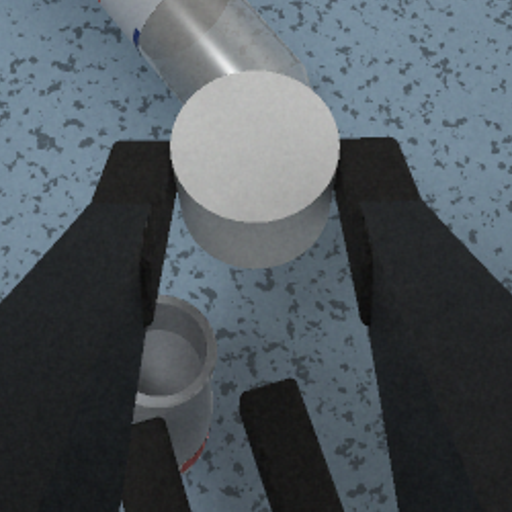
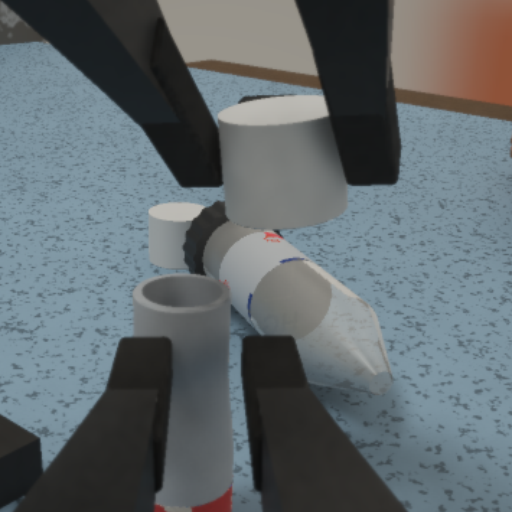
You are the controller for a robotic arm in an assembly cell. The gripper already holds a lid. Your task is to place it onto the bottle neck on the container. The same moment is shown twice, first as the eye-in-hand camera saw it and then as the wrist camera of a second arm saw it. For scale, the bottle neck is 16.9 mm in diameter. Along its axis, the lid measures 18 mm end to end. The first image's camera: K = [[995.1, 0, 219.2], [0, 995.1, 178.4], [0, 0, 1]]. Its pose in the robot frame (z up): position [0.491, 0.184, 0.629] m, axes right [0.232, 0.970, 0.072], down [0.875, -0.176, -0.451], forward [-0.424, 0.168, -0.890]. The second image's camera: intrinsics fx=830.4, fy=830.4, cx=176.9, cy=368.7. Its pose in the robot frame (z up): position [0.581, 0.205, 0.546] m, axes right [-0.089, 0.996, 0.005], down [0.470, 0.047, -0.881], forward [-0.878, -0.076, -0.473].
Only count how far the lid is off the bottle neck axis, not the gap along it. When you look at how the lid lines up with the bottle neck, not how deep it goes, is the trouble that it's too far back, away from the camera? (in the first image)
Yes

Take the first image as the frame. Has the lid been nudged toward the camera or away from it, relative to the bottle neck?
Away from it

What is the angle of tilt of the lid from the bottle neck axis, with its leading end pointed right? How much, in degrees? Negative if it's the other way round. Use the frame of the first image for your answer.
+6

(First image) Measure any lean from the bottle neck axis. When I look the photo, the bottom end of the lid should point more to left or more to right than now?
left

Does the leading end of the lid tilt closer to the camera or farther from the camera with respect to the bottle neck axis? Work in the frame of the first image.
Farther

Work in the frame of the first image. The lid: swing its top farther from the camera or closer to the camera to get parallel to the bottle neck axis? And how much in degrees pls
3° farther
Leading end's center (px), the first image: (255, 198)
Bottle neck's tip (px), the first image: (158, 349)
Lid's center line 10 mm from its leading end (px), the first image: (254, 169)
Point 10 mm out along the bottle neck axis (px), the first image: (160, 326)
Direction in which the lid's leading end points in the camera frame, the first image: [0.04, 0.41, 0.91]
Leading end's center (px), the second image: (286, 209)
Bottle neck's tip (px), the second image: (182, 291)
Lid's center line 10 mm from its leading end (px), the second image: (283, 154)
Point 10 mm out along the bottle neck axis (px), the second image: (182, 234)
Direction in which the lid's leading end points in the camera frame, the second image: [0.11, 0.87, 0.48]
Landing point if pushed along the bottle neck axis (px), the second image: (282, 261)
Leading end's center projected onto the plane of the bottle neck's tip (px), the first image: (248, 225)

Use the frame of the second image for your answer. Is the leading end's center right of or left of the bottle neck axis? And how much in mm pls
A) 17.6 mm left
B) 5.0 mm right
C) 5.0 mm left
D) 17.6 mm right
D
